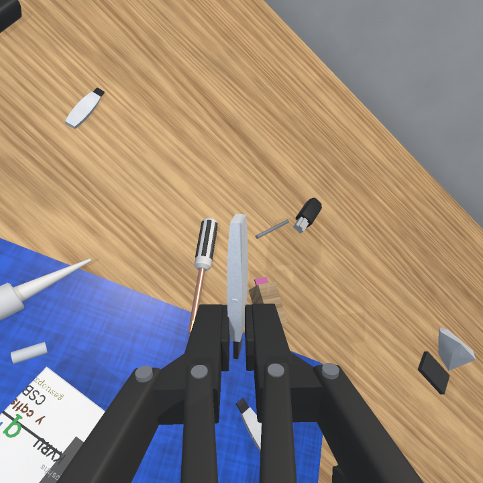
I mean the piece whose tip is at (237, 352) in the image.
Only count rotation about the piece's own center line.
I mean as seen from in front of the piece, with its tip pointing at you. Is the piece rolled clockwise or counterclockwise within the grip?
counterclockwise
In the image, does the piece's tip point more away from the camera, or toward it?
away
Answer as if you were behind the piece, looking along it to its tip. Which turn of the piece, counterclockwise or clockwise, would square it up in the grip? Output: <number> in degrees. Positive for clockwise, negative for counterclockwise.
-11
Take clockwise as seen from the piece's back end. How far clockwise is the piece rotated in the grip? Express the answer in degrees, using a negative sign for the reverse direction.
11
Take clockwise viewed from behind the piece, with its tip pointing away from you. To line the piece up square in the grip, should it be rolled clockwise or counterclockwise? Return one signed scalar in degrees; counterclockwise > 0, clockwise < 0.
11
